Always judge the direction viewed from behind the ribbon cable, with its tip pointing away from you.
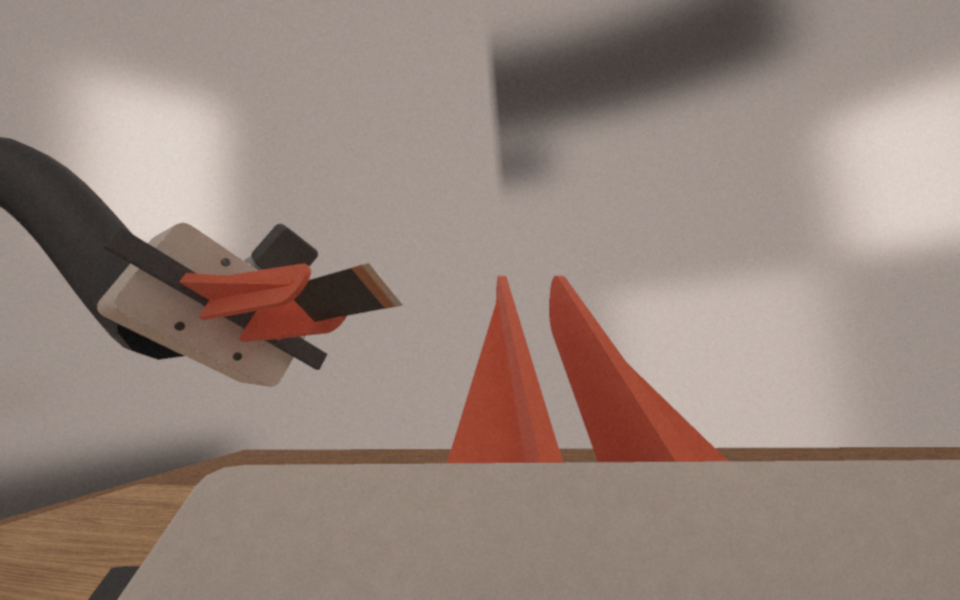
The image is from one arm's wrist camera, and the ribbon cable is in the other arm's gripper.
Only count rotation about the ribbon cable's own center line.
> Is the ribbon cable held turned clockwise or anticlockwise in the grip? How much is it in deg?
Anticlockwise, 12 degrees
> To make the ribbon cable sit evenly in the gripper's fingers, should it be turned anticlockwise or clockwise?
Clockwise
